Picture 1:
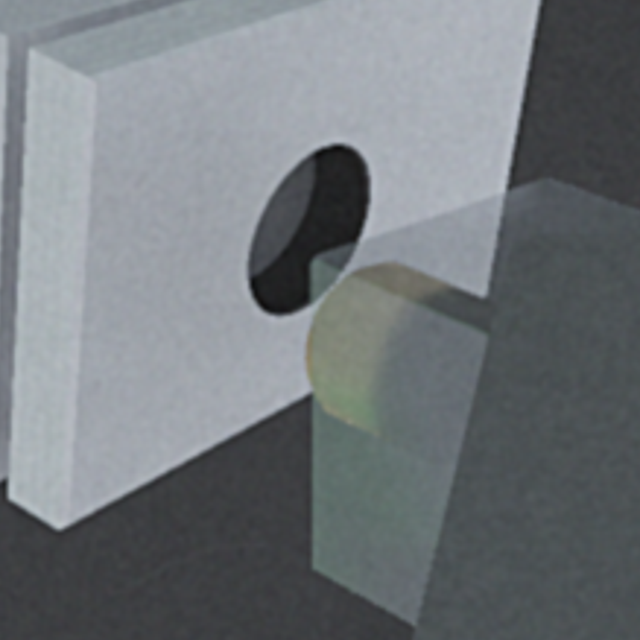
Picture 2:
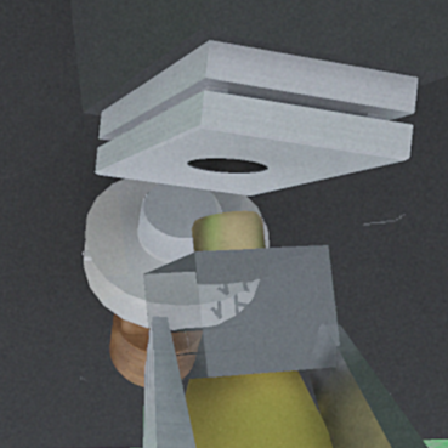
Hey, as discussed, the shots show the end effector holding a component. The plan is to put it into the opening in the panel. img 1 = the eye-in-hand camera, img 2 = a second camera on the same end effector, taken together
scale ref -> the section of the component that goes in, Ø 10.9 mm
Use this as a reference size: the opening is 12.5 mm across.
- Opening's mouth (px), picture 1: (311, 230)

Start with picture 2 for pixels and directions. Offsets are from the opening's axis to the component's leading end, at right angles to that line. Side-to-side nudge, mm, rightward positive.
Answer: -1 mm

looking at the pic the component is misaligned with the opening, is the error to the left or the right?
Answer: to the right
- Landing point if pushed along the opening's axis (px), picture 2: (232, 159)
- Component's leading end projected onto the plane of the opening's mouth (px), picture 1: (254, 279)

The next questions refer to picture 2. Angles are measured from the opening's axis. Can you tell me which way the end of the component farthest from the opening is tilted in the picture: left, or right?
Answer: Right
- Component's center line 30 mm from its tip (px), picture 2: (246, 409)
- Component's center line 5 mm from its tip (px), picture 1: (414, 360)
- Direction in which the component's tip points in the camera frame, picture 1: [-0.76, -0.32, 0.57]
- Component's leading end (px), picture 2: (225, 218)

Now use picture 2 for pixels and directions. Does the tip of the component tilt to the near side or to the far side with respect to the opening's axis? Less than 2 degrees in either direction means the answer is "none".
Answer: Far side
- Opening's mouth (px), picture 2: (227, 166)
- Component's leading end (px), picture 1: (360, 336)

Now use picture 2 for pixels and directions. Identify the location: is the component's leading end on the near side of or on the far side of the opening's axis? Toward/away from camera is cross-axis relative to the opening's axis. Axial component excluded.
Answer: Near side
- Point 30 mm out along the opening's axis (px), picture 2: (207, 348)
